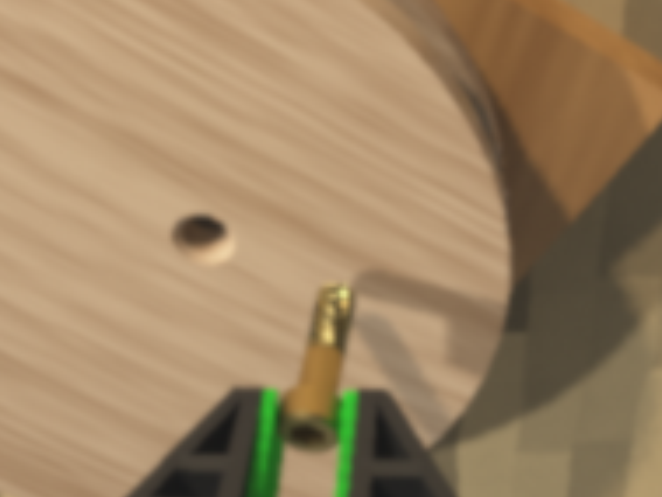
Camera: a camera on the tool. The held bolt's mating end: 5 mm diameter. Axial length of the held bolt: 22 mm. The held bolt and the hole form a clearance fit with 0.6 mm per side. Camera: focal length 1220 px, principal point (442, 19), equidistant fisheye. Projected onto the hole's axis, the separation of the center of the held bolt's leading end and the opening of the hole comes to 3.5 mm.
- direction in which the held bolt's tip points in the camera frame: [0.09, -0.56, 0.83]
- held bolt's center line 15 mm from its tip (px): (317, 387)
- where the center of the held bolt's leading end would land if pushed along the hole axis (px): (339, 277)
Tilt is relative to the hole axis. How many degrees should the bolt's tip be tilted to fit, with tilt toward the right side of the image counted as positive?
-3.7°
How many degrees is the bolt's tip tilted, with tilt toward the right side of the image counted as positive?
3.7°
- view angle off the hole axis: 39.3 degrees
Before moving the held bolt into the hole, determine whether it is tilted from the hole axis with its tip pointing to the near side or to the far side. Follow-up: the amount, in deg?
7.5 degrees to the near side
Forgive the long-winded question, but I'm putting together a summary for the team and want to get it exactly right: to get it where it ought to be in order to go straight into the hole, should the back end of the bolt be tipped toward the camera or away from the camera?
Toward
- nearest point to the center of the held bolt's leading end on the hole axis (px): (199, 256)
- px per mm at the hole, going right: 7.9
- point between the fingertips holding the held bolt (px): (313, 419)
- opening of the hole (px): (203, 239)
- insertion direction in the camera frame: [0.00, -0.46, 0.89]
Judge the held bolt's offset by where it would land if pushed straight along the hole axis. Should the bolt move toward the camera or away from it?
toward
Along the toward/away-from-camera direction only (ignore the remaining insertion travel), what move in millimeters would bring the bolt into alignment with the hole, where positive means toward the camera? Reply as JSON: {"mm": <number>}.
{"mm": 2}
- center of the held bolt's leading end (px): (337, 295)
